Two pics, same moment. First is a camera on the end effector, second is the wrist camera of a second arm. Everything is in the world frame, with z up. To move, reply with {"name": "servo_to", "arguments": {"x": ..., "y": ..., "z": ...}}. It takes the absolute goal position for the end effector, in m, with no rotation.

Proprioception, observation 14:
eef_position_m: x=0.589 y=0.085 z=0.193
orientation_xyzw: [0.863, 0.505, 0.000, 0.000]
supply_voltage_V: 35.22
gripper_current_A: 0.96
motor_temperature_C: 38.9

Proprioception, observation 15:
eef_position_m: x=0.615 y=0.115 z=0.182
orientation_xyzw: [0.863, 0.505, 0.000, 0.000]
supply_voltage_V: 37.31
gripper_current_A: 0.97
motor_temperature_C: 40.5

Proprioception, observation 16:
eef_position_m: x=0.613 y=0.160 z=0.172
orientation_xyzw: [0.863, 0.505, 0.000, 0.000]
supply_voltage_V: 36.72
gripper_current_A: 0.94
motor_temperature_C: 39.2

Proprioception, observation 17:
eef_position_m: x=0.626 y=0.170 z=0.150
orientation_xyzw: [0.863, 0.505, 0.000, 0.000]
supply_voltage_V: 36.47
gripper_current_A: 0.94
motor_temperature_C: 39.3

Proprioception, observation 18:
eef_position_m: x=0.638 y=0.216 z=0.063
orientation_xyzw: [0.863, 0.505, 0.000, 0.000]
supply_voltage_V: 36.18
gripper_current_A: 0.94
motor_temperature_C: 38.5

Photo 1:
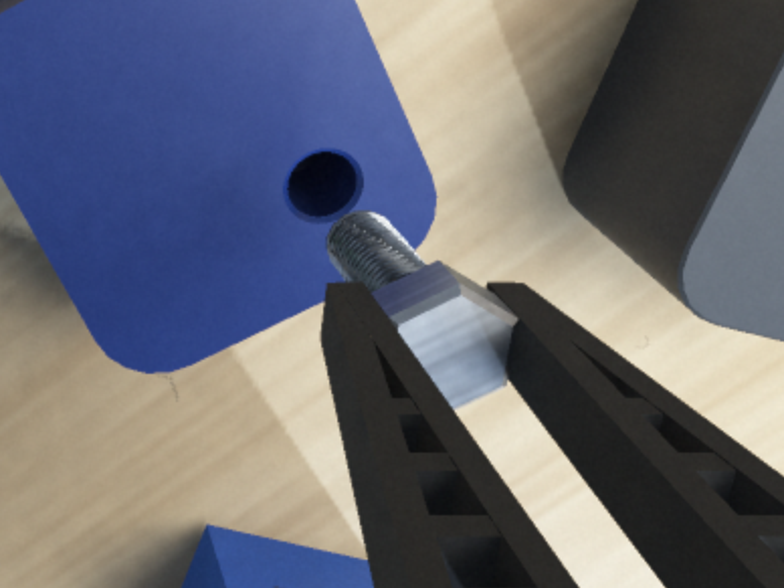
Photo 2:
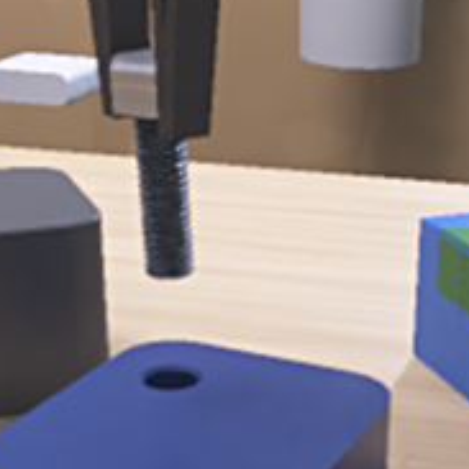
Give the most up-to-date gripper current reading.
0.94 A
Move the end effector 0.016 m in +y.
{"name": "servo_to", "arguments": {"x": 0.638, "y": 0.232, "z": 0.063}}
